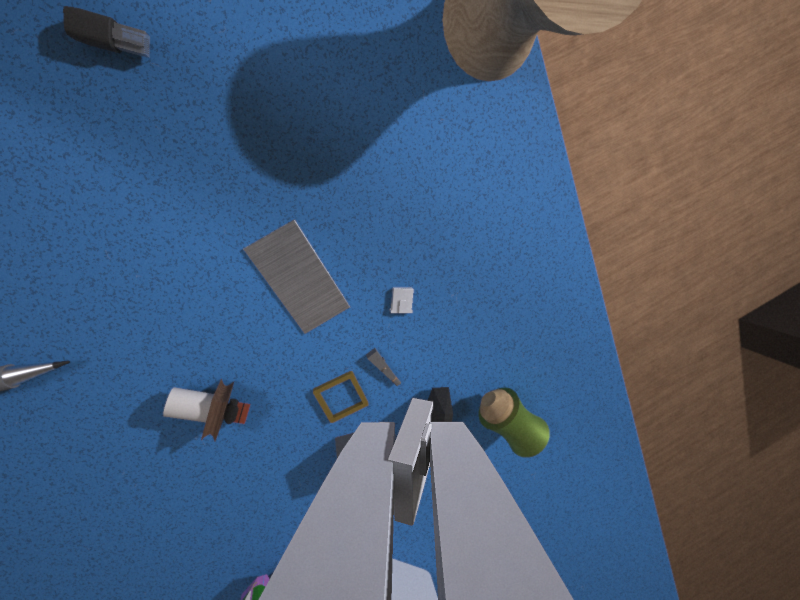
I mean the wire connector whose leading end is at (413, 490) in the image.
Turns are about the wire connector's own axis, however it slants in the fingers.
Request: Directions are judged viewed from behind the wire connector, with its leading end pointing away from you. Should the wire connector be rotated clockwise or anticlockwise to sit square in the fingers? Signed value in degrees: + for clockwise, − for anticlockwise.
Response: -16
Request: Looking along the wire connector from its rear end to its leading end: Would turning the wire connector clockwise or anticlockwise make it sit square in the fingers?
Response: Anticlockwise
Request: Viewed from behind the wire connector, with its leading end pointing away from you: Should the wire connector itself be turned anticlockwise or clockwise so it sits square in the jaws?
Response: Anticlockwise
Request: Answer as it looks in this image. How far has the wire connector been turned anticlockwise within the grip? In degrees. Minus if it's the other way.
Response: -16
